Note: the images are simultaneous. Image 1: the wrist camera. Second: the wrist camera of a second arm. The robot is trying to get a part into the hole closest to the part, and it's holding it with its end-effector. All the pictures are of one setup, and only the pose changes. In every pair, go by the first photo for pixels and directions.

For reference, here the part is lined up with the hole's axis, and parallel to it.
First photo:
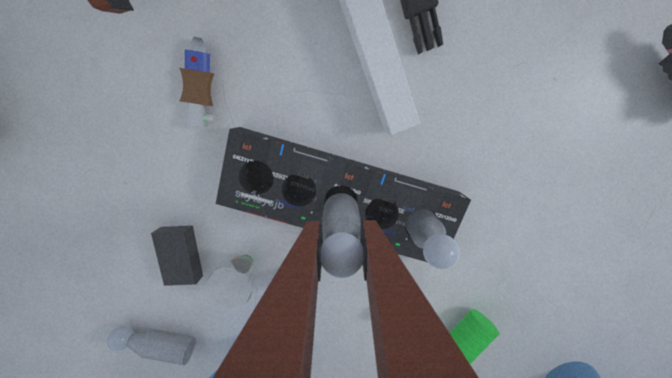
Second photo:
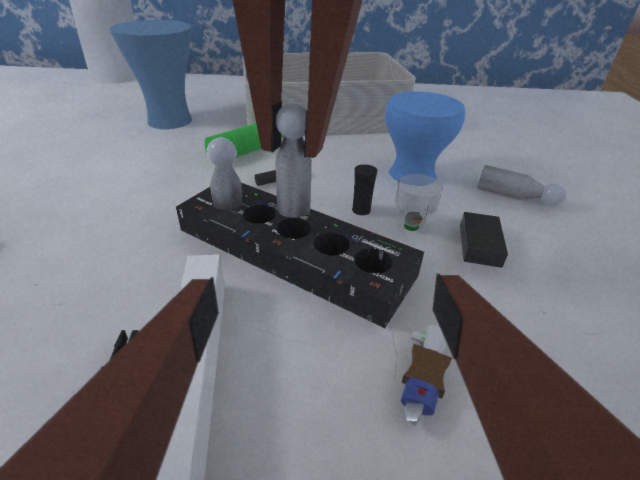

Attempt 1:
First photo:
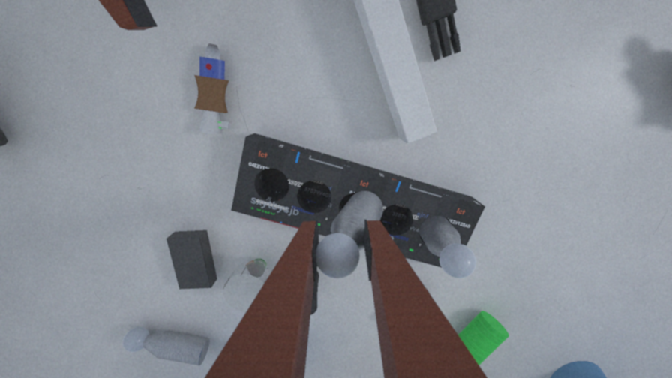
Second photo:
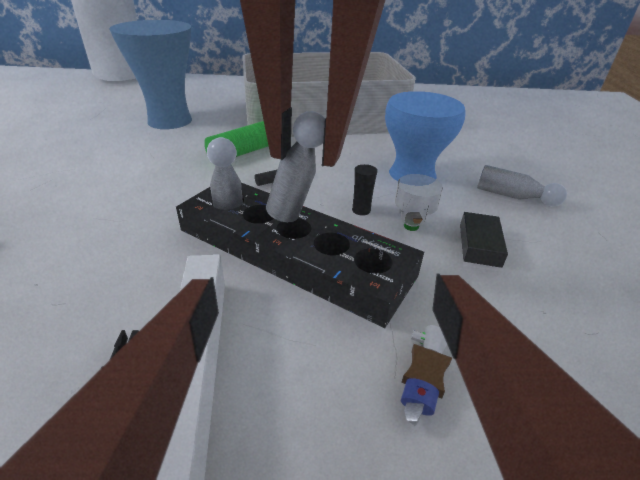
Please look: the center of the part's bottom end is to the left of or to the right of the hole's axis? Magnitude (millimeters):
right, 6.9 mm
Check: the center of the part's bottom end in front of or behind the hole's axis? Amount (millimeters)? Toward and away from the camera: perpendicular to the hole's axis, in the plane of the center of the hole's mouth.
in front, 6.8 mm
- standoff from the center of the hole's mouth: 18.5 mm

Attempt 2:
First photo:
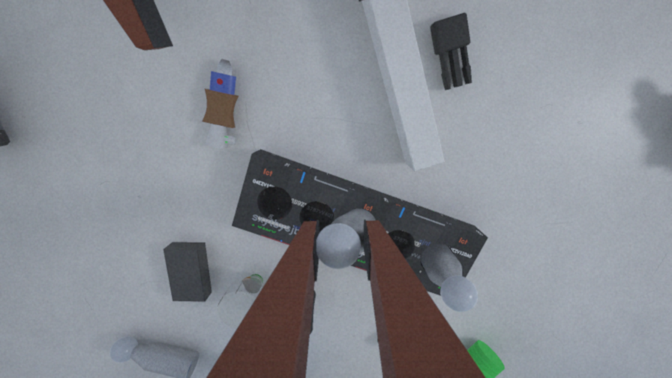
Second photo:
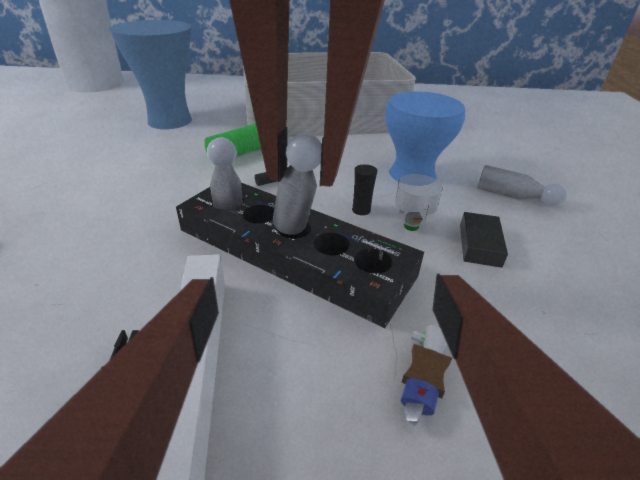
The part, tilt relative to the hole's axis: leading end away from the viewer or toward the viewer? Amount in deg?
away, 16°
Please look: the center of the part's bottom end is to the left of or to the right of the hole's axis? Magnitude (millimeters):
right, 1.6 mm
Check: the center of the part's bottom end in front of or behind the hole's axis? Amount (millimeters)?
in front, 10.1 mm
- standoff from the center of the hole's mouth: 13.2 mm
